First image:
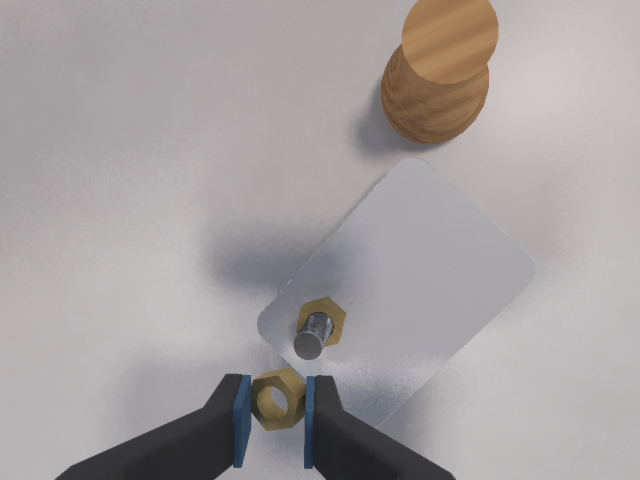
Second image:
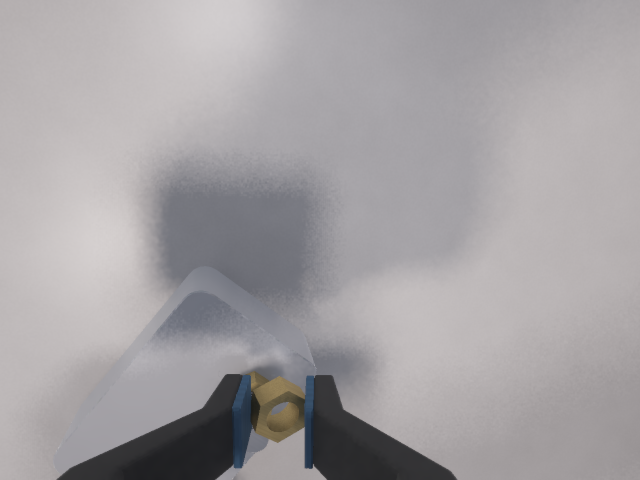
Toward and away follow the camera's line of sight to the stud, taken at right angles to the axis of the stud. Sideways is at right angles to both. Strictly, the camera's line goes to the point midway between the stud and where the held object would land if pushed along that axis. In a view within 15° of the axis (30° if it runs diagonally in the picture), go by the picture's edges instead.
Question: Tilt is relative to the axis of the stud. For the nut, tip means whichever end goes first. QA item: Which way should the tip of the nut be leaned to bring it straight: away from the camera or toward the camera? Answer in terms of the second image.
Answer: The tip should be leaned 5° away from the camera.

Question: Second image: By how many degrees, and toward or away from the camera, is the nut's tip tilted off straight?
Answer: 5 degrees, toward the camera.

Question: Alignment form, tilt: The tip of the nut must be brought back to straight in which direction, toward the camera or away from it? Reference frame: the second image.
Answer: The tip must be brought back 5° away from the camera.

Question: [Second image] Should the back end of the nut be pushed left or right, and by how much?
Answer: Left, 13°

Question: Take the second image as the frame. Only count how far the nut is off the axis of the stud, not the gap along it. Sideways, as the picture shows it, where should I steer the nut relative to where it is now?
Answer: Further left

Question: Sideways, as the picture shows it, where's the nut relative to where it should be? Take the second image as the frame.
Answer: Too far right

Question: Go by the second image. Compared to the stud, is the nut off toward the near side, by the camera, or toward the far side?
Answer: Toward the near side, 12 mm.

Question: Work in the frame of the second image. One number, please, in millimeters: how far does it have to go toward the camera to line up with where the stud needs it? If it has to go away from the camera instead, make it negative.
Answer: -12 mm

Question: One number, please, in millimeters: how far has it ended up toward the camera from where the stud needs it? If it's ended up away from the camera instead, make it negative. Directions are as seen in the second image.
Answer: +12 mm
